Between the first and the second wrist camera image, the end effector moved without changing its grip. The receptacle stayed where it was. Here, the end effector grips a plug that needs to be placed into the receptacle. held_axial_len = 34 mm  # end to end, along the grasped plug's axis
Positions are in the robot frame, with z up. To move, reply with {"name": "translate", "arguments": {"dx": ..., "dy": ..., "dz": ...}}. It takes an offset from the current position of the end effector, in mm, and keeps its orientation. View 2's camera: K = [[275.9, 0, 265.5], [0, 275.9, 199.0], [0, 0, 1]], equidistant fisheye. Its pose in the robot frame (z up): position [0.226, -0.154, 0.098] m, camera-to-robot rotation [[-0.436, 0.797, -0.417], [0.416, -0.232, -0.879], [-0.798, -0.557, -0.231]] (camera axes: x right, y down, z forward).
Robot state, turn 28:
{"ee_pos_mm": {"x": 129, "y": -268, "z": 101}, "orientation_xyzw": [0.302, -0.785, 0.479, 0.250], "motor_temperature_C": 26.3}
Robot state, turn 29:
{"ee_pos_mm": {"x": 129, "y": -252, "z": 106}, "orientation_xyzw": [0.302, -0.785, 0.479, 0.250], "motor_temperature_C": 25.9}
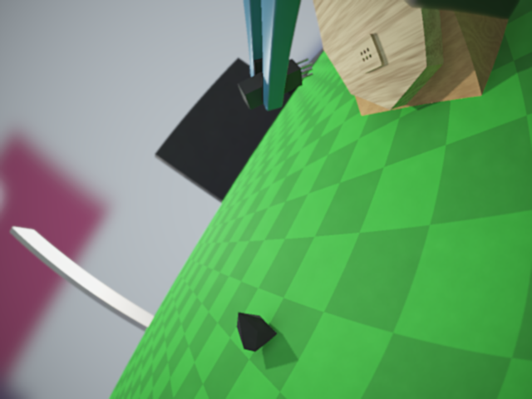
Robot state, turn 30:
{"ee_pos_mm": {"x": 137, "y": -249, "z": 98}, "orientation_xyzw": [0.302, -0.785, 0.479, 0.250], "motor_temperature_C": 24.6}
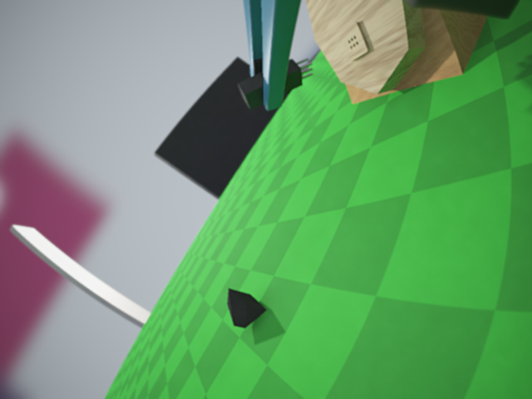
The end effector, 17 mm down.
{"name": "translate", "arguments": {"dx": 0, "dy": 0, "dz": -17}}

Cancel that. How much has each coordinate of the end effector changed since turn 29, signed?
{"x": 8, "y": 3, "z": -8}
